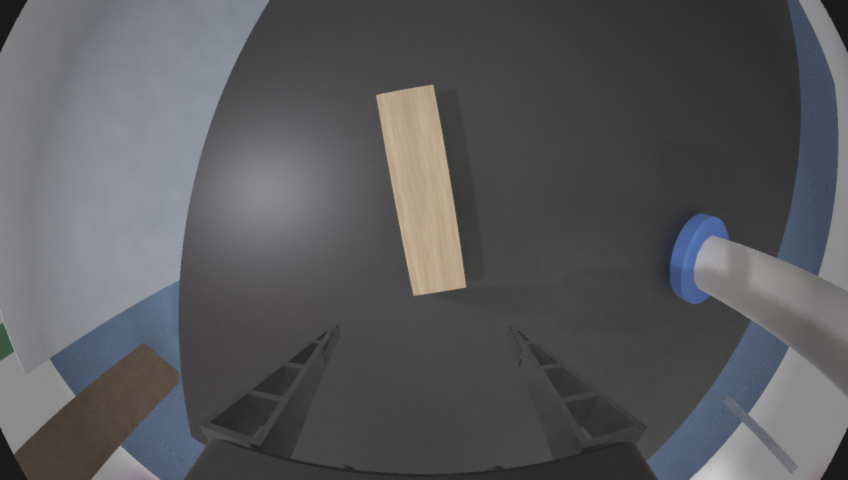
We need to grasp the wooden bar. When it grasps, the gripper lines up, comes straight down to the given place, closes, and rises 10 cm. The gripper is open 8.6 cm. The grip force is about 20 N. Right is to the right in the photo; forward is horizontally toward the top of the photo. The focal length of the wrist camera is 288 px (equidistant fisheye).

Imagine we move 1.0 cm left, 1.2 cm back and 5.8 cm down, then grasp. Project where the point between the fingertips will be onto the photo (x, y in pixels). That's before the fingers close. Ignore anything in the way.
(409, 304)

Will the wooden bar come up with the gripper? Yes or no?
No

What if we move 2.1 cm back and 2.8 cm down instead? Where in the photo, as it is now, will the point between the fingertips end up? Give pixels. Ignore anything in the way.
(423, 337)

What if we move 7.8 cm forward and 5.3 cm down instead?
(423, 173)

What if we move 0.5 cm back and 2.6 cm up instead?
(422, 373)

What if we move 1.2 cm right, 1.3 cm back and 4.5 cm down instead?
(441, 314)
